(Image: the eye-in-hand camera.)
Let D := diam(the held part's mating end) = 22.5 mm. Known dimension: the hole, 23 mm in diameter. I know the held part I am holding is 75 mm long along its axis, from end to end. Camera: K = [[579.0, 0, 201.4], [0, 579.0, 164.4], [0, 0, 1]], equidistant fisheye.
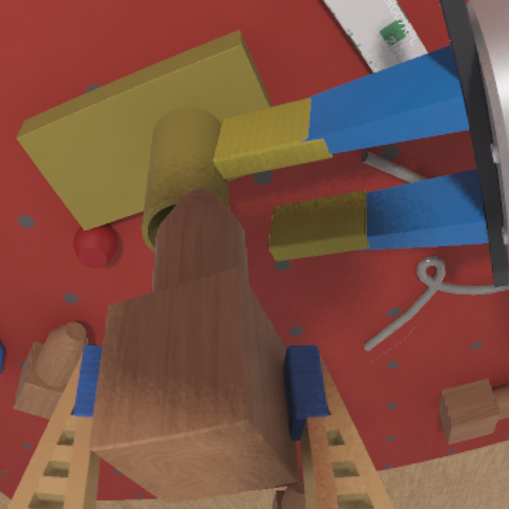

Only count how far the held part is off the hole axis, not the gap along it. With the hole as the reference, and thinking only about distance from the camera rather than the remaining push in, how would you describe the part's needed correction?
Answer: Further from the camera

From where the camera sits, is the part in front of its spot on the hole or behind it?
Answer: in front

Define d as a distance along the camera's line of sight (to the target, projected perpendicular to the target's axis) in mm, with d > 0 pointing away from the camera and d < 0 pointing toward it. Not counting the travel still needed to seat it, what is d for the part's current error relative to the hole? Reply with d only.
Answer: -17.2

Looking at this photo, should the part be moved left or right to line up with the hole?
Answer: It should be moved left.

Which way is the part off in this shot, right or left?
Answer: It's off to the right.

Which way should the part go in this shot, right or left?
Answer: It should go left.
